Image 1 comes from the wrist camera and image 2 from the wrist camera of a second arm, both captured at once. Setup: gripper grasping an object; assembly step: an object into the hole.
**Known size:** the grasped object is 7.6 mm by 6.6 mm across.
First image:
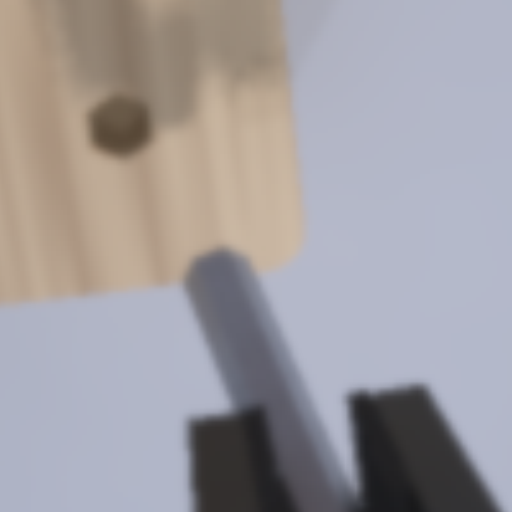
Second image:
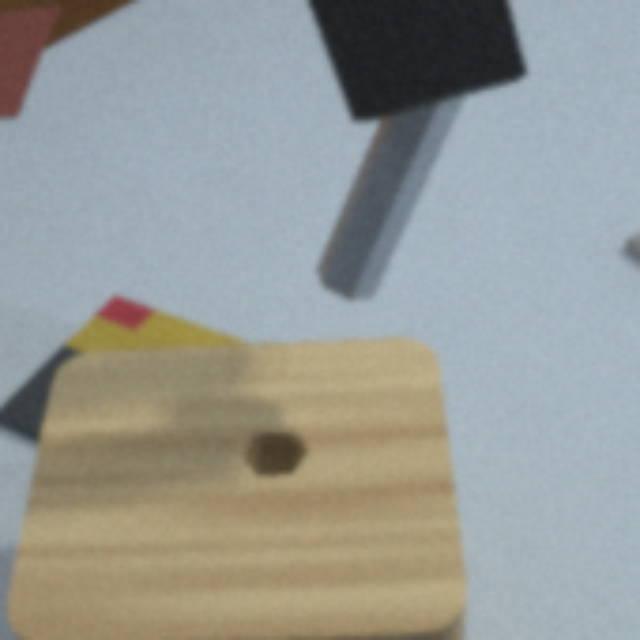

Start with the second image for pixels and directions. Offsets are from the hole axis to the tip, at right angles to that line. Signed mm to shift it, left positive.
10.0 mm

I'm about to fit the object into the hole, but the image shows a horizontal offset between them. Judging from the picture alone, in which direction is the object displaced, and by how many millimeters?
Right, 10.0 mm.

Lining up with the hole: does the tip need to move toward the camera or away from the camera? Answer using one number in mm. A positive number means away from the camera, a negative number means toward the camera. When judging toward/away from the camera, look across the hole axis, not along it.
-8.0

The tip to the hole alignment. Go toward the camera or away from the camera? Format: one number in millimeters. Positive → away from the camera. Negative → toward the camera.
-8.0

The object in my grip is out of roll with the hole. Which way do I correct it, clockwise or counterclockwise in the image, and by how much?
Counterclockwise, by 22°.

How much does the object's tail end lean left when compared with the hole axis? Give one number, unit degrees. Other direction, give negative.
-24

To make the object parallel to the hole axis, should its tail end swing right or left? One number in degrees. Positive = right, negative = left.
-24

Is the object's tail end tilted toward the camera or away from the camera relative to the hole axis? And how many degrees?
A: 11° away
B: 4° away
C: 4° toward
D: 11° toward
A
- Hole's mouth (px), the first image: [119, 127]
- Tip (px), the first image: [214, 266]
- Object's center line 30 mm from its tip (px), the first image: [313, 499]
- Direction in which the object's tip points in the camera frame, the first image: [-0.35, -0.59, 0.73]
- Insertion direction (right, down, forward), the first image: [-0.13, -0.25, 0.96]
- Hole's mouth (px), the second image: [274, 451]
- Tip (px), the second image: [343, 286]
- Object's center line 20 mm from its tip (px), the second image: [409, 136]
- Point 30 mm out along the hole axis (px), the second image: [251, 258]
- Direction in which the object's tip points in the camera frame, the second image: [-0.39, 0.80, 0.45]
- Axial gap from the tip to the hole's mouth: 18.7 mm
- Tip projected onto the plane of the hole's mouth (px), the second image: [348, 399]
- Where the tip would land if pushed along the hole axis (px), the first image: [202, 190]
